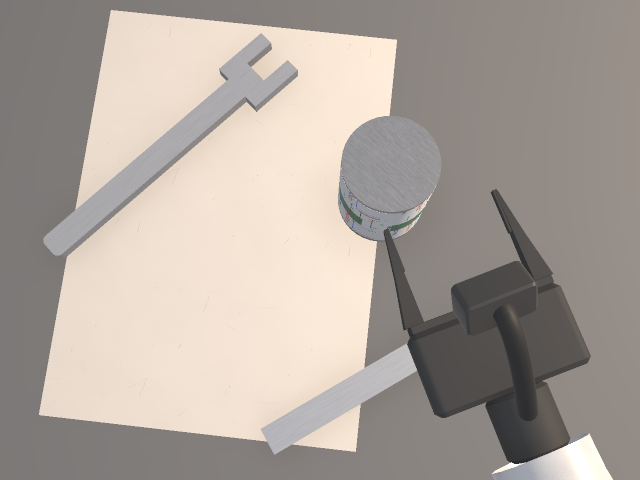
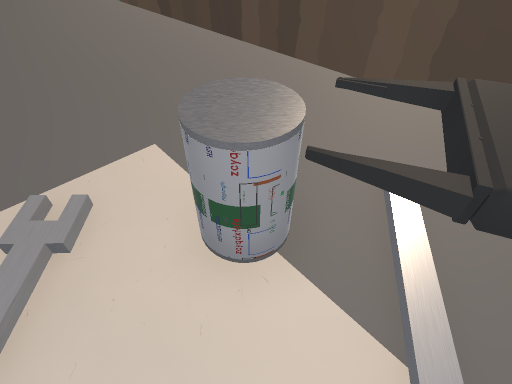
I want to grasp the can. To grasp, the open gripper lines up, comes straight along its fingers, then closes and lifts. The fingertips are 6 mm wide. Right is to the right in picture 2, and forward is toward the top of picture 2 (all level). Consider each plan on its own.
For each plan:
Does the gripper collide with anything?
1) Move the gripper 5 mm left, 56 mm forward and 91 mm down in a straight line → Yes
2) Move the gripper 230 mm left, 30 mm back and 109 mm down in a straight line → Yes
